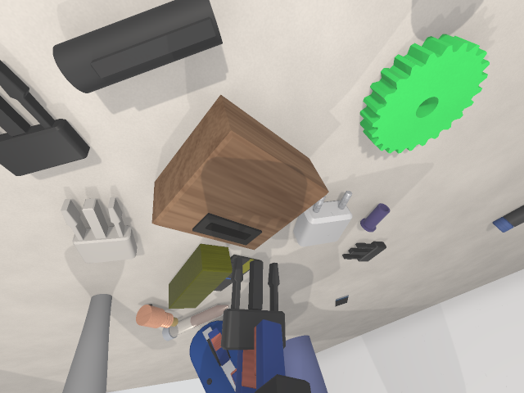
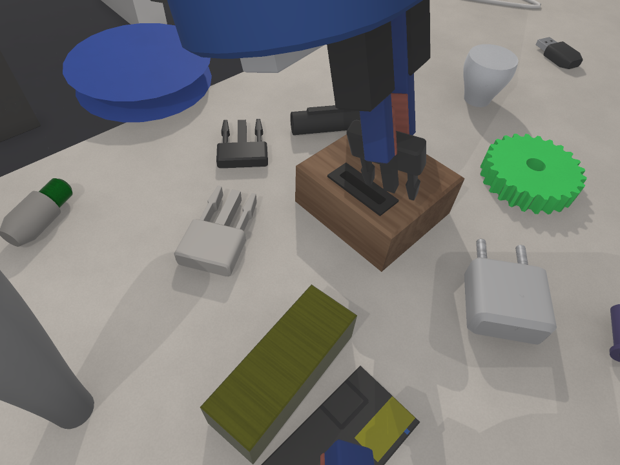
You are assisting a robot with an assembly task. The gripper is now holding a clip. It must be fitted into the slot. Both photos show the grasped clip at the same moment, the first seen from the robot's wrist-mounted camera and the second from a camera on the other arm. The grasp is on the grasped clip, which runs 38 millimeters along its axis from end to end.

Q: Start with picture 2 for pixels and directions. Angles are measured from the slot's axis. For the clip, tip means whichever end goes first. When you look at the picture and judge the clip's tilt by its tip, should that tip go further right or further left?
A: The tip should go further left.

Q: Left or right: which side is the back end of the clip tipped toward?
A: Left

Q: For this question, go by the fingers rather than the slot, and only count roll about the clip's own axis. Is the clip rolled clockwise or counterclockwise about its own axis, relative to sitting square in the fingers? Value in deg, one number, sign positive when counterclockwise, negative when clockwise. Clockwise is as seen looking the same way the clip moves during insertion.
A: 1

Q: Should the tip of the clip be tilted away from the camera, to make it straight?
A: No

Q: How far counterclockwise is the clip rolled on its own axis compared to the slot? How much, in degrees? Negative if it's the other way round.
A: 16

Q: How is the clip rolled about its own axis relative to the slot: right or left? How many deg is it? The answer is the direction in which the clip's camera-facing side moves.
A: right, 16°

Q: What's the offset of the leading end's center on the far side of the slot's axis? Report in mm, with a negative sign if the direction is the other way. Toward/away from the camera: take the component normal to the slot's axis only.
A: -9.5

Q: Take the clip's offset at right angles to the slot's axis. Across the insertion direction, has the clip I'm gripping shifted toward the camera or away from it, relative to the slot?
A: It has shifted toward the camera.

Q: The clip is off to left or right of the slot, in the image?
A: Right

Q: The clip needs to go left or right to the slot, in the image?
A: Left
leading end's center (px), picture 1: (256, 261)
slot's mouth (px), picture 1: (229, 231)
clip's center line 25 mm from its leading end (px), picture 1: (255, 316)
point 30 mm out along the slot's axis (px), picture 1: (240, 291)
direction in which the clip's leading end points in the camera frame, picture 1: [0.02, -0.88, 0.47]
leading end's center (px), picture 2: (391, 187)
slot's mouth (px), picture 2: (362, 187)
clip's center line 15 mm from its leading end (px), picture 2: (389, 169)
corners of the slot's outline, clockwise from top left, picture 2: (338, 175), (346, 170), (387, 199), (379, 205)
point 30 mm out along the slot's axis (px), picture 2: (371, 137)
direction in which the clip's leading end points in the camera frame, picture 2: [0.24, 0.41, 0.88]
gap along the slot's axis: 12.7 mm
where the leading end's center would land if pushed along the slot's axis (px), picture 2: (386, 207)
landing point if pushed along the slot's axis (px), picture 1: (251, 239)

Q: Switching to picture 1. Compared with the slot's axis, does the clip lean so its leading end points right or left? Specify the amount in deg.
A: right, 15°
